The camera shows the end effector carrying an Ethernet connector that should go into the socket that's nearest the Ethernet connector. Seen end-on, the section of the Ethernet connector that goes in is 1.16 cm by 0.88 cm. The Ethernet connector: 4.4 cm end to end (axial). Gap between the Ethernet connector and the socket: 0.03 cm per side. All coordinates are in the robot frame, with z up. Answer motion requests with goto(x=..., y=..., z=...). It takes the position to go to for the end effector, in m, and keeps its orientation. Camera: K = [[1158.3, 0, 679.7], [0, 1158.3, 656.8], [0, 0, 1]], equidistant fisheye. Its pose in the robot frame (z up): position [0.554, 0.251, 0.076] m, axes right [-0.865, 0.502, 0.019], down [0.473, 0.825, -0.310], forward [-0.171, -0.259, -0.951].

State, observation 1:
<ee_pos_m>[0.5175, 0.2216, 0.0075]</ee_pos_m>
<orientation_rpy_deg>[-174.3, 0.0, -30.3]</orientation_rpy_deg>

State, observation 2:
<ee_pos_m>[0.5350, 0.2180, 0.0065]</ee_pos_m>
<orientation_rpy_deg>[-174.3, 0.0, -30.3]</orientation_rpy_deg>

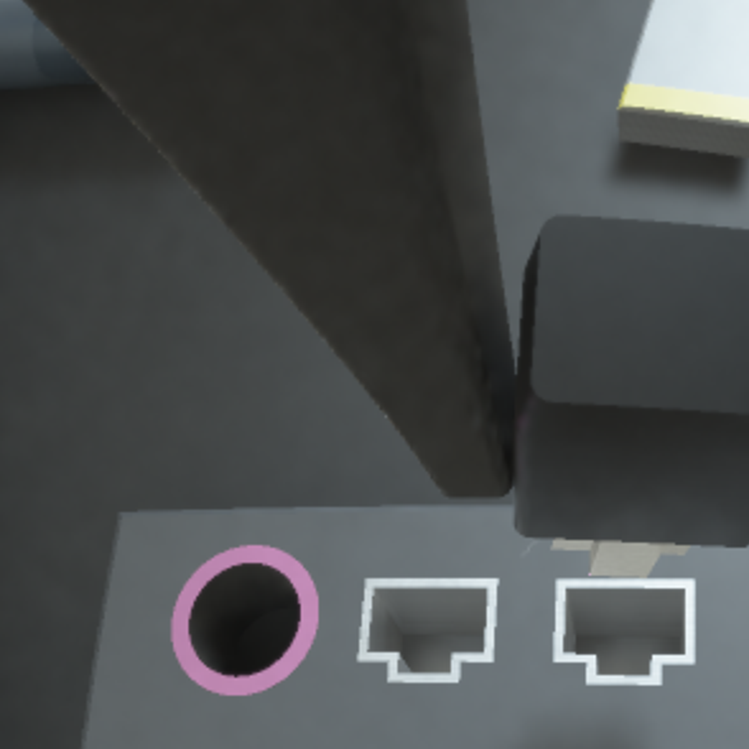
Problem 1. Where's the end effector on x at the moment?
0.5350 m
